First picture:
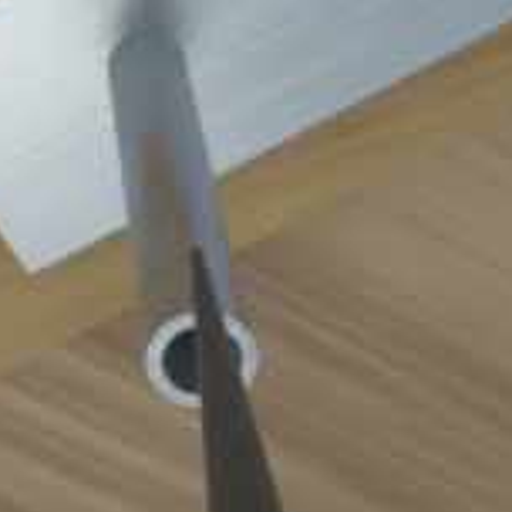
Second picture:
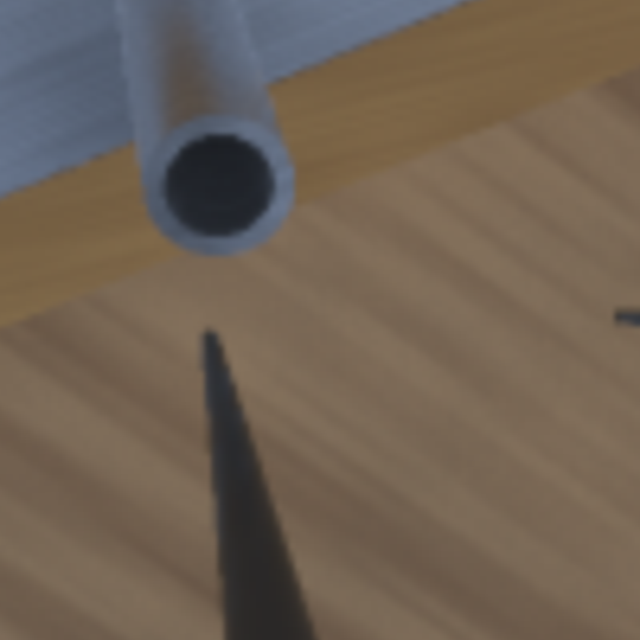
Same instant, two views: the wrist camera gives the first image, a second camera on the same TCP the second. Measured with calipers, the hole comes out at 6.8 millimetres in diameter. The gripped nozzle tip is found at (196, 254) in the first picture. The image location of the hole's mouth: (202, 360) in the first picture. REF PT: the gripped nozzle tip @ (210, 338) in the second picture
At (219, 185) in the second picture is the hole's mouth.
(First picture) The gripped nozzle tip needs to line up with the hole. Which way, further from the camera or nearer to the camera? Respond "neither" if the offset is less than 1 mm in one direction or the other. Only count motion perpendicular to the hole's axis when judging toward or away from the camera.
Further
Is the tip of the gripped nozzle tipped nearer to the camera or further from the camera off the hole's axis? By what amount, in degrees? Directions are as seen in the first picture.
2° further
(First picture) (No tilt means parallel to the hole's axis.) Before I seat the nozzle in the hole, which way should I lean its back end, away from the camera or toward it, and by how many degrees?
Away from the camera, by 2 degrees.
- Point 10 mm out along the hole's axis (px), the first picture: (216, 434)
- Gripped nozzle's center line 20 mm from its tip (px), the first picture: (222, 392)
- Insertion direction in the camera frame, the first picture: [0.01, -0.33, 0.95]
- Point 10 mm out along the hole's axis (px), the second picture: (234, 250)
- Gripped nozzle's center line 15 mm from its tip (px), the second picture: (235, 463)
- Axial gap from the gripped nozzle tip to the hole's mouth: 0.2 mm
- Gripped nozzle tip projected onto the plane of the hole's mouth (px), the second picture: (210, 337)
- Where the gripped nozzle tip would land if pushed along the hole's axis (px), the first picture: (196, 253)
